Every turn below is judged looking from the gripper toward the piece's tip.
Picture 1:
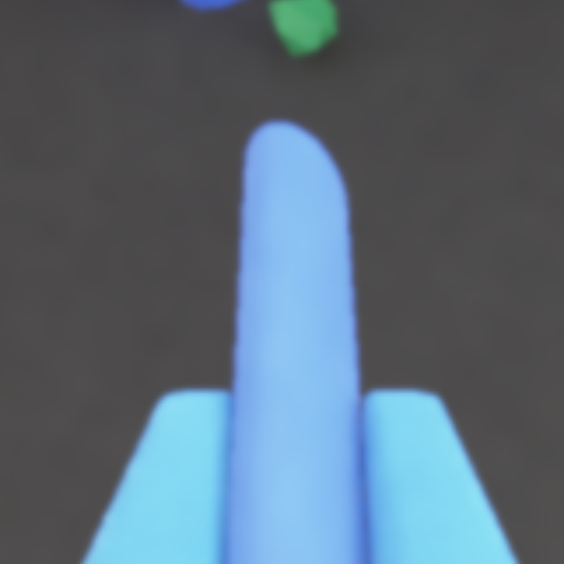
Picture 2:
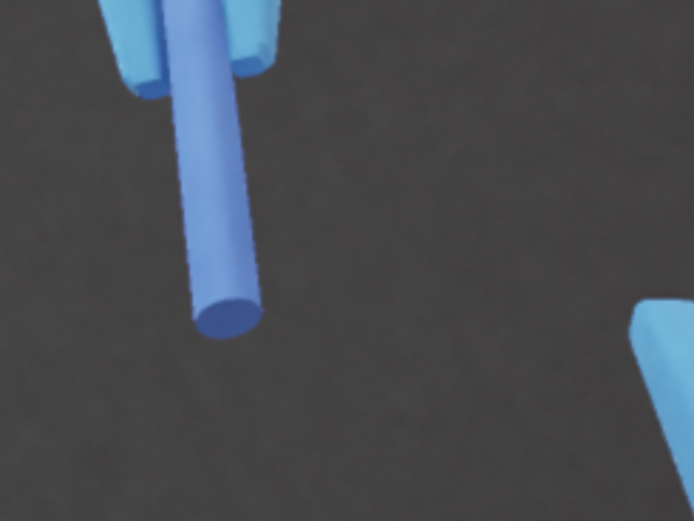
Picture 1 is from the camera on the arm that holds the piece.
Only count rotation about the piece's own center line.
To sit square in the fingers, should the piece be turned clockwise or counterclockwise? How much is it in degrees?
21° clockwise
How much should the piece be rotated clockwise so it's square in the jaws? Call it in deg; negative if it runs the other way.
21
